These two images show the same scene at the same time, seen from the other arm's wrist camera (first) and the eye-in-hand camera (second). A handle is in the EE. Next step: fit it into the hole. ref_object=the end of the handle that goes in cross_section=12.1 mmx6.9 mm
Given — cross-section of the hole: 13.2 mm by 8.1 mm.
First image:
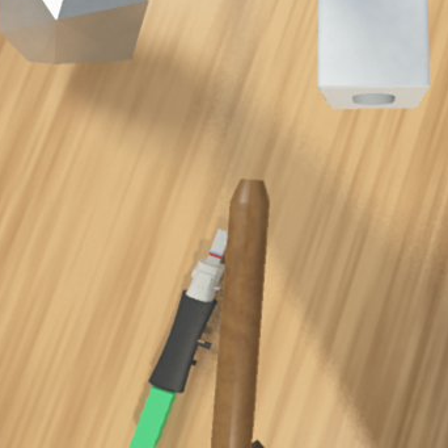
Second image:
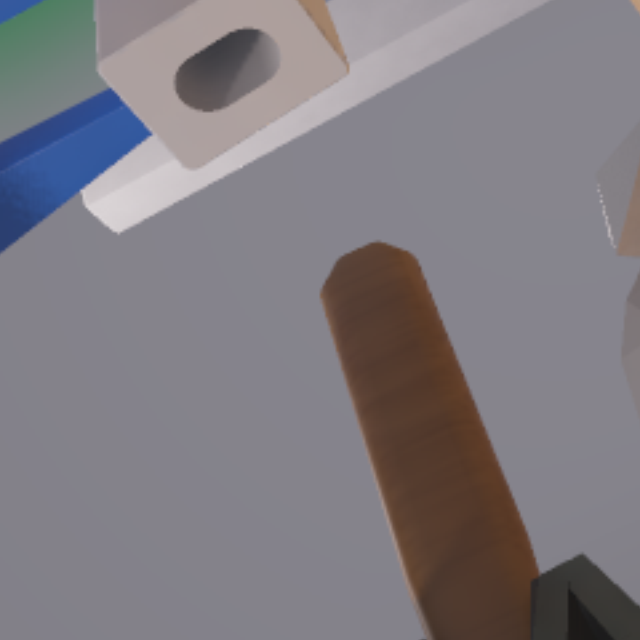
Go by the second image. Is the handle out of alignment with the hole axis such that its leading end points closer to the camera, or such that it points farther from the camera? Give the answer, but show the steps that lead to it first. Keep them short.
If it were straight, the handle would be seen about 38° from end-on
It's seen about 41° from end-on
Its tail end leans 41 - 38 = 3° farther from the camera, so its leading end points closer to the camera
Answer: Closer

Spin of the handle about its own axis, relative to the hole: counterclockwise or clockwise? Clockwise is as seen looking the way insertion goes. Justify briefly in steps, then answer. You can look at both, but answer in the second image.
Across its leading end, its midline runs from x=335, y=273 to x=390, y=248
Matched to the hole, that would run from x=337, y=277 to x=388, y=245
So it's rolled about 10° clockwise
Answer: Clockwise

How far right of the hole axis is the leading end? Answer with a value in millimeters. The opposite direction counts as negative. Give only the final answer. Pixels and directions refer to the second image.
9.3

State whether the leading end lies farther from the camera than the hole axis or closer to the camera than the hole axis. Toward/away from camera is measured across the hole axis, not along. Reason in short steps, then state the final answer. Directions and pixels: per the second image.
The second image: leading end at x=363, y=261, hole at x=228, y=70
The first image: leading end at x=252, y=179, hole at x=373, y=99
Let g be the gap along the axis, d the offset away from the second image's camera, and s the offset to the right in the second image
s ≈ 9.3 mm
In the second image it looks 25.2 mm out along the axis: 0.48 g + 0.88 d - 0.05 s = 25.2
In the first image it looks 14.9 mm out along the axis: 0.99 g - 0.06 d + 0.16 s = 14.9
Solving: g = 14.8 mm, d = 21.1 mm
Answer: Farther
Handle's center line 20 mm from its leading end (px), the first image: x=244, y=288
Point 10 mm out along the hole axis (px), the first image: x=374, y=152
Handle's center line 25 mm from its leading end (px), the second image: x=415, y=409
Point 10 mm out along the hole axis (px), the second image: x=237, y=112
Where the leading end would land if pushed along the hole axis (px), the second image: x=341, y=193
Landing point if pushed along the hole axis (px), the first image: x=253, y=101

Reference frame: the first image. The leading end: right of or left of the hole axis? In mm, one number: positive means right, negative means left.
-22.8

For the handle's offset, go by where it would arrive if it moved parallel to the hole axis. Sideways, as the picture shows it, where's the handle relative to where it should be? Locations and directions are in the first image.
Too far left

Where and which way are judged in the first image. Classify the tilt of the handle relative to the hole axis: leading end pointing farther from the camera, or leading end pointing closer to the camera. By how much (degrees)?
1 degree closer

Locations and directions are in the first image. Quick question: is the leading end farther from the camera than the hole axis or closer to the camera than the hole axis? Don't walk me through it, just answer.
Farther

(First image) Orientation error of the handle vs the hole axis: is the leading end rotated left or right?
Right
